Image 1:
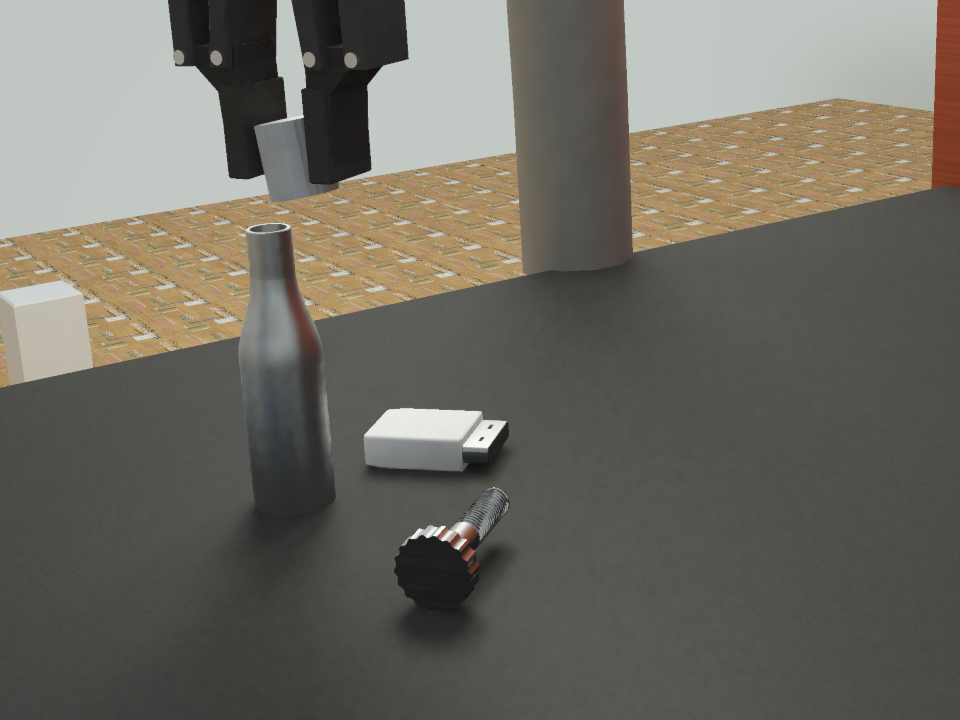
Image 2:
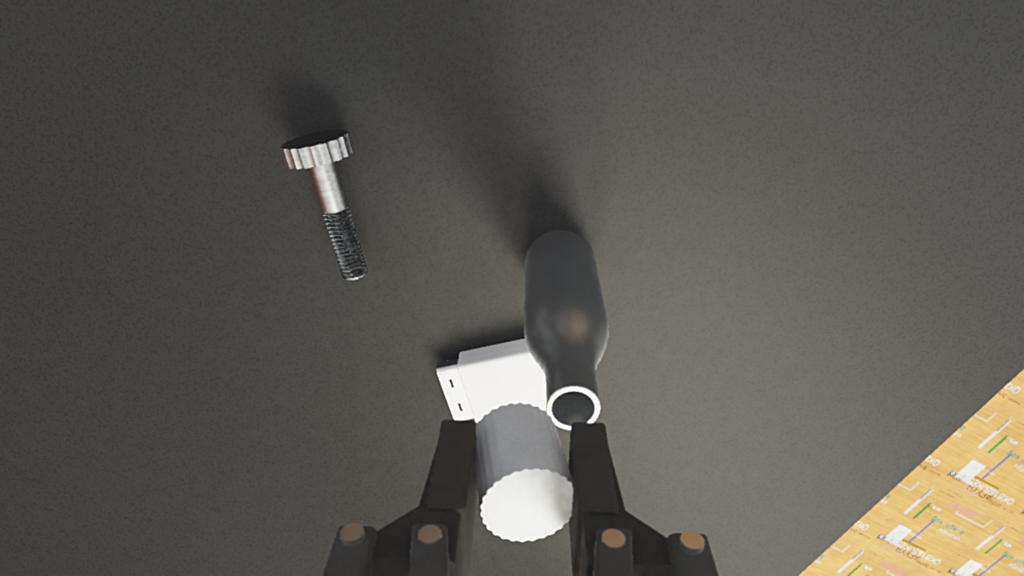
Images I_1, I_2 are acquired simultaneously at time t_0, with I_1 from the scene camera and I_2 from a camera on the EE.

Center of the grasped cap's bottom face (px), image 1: (305, 194)
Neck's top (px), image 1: (268, 228)
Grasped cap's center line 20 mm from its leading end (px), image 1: (291, 131)
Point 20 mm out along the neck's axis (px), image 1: (262, 167)
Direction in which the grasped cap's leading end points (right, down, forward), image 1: [0.19, 0.96, 0.21]
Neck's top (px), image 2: (573, 408)
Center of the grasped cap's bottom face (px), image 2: (514, 437)
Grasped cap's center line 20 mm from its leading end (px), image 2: (526, 493)
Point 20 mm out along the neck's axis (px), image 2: (577, 458)
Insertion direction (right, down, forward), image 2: [0.02, -0.45, 0.89]
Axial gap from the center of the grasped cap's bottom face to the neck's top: 12 mm
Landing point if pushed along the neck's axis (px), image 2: (515, 408)
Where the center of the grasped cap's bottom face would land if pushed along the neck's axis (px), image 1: (308, 231)
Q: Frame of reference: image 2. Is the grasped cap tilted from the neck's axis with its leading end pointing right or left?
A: Left
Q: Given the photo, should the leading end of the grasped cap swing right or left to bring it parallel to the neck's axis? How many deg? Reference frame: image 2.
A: Right, 9 degrees
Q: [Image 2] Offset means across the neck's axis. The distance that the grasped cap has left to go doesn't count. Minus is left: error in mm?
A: -16 mm
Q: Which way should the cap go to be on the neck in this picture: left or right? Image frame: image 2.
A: right
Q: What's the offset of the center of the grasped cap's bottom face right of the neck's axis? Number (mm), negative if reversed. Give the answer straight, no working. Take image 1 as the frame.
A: 13
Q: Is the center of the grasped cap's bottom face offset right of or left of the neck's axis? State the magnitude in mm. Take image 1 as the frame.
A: Right, 13 mm
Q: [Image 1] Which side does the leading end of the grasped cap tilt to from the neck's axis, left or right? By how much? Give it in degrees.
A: Right, 7 degrees
